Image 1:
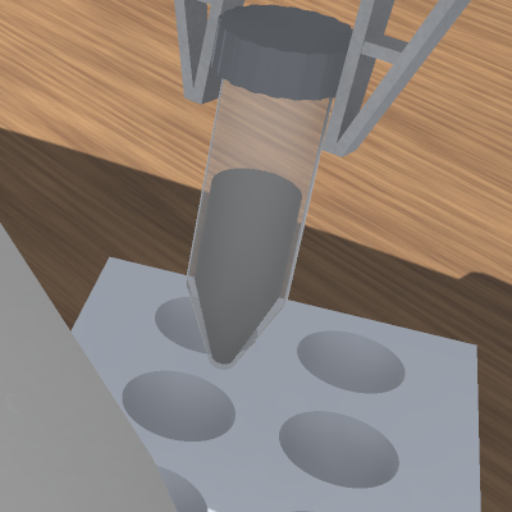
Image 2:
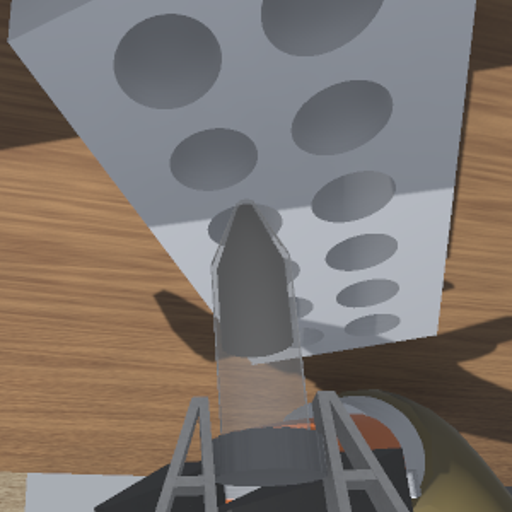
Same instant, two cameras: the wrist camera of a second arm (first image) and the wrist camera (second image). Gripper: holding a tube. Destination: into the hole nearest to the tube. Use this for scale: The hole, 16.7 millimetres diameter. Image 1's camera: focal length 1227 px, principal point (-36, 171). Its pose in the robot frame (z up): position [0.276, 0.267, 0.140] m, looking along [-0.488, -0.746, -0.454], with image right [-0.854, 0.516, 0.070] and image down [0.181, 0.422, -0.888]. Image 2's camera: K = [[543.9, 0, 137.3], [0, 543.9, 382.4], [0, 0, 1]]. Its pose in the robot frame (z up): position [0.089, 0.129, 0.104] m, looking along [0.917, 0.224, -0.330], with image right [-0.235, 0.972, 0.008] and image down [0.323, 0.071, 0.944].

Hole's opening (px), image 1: (178, 404)
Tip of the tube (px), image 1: (221, 362)
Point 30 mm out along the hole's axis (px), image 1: (211, 228)
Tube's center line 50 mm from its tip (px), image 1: (288, 29)
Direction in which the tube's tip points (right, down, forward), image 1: [-0.07, 0.89, 0.45]
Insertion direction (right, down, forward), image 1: [-0.07, 0.89, 0.45]
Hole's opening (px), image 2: (213, 162)
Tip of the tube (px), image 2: (245, 205)
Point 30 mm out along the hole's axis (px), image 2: (222, 302)
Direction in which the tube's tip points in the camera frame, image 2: [-0.01, -0.94, 0.33]
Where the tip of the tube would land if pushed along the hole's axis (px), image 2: (241, 159)
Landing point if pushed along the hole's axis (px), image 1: (209, 420)

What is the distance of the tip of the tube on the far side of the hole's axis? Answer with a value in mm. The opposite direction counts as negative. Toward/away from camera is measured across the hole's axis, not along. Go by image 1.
-2

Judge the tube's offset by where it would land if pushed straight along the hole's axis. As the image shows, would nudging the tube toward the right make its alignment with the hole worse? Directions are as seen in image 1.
Yes

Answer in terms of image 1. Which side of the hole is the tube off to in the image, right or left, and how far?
Right, 5 mm

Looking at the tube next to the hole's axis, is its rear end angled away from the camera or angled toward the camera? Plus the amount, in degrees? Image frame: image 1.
0 degrees
